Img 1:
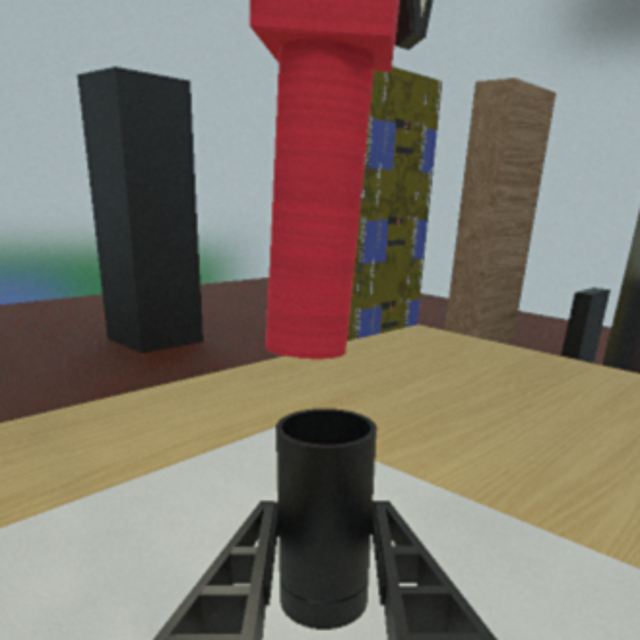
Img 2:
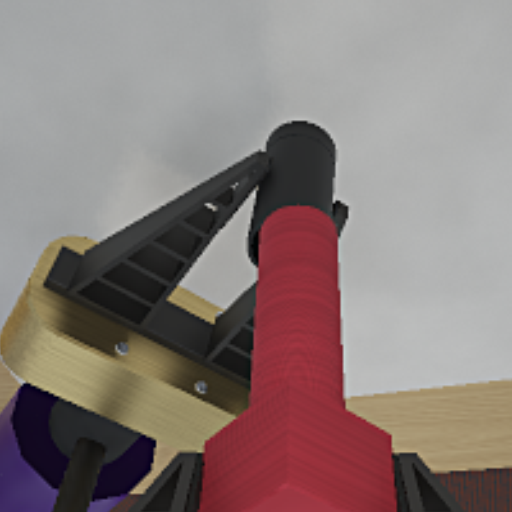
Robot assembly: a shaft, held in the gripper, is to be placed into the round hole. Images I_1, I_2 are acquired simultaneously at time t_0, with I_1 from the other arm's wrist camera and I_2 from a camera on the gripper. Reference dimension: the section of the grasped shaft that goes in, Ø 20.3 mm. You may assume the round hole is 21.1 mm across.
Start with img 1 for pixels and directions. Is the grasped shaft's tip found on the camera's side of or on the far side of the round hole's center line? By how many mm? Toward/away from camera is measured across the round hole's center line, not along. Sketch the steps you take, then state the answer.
Img 1: leading end at (305, 348), round hole at (326, 426)
Img 2: leading end at (298, 237), round hole at (287, 249)
Let g be the gap along the axis, d the offset away from img 1's camera, and s the offset to the right in img 1
s ≈ -5.1 mm
In img 1 it looks 19.4 mm out along the axis: 0.92 g + 0.39 d + 0.01 s = 19.4
In img 2 it looks -3.5 mm out along the axis: 0.63 g - 0.7 d + 0.35 s = -3.5
Solving: g = 14.6 mm, d = 15.5 mm
=> 15.5 mm to the far side
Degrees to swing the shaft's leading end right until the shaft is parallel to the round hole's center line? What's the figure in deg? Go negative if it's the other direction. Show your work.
Leading end at (305, 348)
50 mm back along its center line: (322, 125)
If it were straight, that would be at (305, 124)
The difference has a component of 16.3 px right
At about 4.59 px/mm, that's 16.3 / 4.59 = 3.6 mm
Its rear end leans asin(3.6 / 50) = 4° that way, so its leading end points left
=> 4
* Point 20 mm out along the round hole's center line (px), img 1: (327, 343)
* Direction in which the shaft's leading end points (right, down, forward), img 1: [-0.09, 0.93, 0.36]
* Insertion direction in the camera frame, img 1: [-0.02, 0.92, 0.39]
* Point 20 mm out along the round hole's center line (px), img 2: (281, 296)
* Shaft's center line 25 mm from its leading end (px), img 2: (298, 304)
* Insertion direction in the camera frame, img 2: [0.07, -0.74, 0.66]
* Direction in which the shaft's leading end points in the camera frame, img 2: [0.00, -0.76, 0.65]
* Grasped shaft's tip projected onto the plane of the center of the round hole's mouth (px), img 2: (302, 204)
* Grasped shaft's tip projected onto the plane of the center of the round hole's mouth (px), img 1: (306, 403)
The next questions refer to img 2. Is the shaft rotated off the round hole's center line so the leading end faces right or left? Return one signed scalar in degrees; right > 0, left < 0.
-4
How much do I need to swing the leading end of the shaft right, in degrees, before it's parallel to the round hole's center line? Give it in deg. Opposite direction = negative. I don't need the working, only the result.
4
